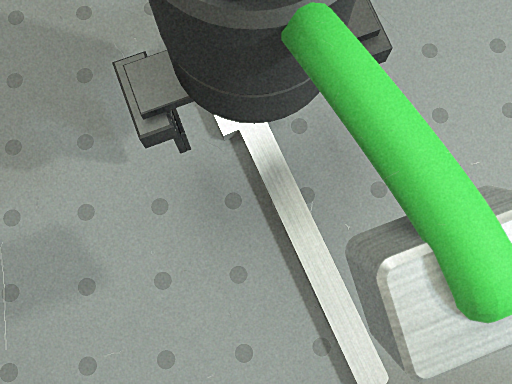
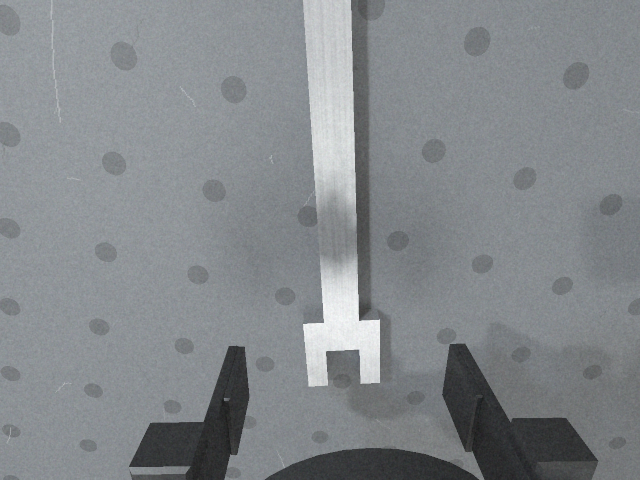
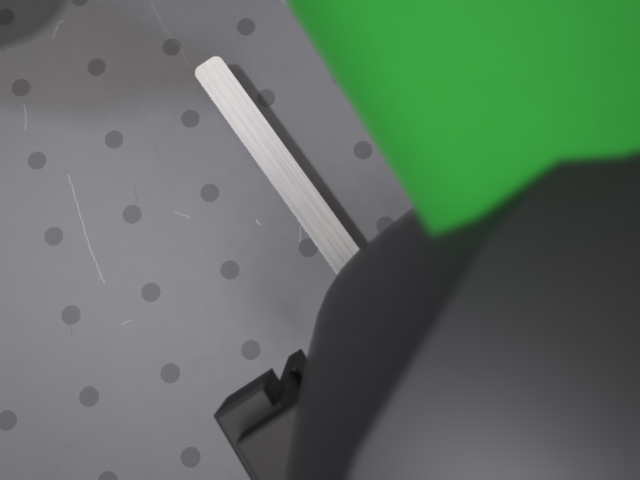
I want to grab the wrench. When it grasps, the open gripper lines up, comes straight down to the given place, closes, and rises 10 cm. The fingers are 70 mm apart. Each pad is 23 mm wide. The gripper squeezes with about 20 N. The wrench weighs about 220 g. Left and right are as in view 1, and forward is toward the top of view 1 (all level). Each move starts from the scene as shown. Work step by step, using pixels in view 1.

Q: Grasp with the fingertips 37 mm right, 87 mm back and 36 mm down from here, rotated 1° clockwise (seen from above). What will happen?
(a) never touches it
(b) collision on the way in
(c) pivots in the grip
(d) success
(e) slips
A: Open fingertips: [261, 318] and [390, 268]
Their height above the table: 5 mm
Way in: clear.
The fingers overlap it by 4 mm from their tips.
Width at the pads: 15 mm
Once gripped, the pads press on it head-on.
Weight: about 220 g
Center of mass: [289, 205], 49 mm horizontally from the middle of where it's gripped
The pads can hold that.
Answer: d

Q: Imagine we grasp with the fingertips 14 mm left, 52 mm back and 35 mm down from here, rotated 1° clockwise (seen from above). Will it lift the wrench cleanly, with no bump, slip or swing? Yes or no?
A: Open fingertips: [162, 246] and [290, 199]
Their height above the table: 6 mm
Way in: a finger hits the wrench at [299, 218].
Answer: No

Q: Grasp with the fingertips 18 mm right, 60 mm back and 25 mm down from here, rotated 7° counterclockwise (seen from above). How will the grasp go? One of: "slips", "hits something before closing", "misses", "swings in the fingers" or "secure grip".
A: Open fingertips: [227, 269] and [351, 202]
Their height above the table: 16 mm
Way in: clear.
Between the pads: nothing. They close 7 mm short of it.
Answer: misses

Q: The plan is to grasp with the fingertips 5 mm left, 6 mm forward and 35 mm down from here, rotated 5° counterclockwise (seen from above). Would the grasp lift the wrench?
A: Open fingertips: [185, 144] and [302, 91]
Their height above the table: 6 mm
Way in: clear.
The fingers overlap it by 3 mm from their tips.
Width at the pads: 32 mm
Once gripped, the pads press on it head-on.
Weight: about 220 g
Center of mass: [289, 205], 54 mm horizontally from the middle of where it's gripped
The pads can hold that.
Answer: Yes
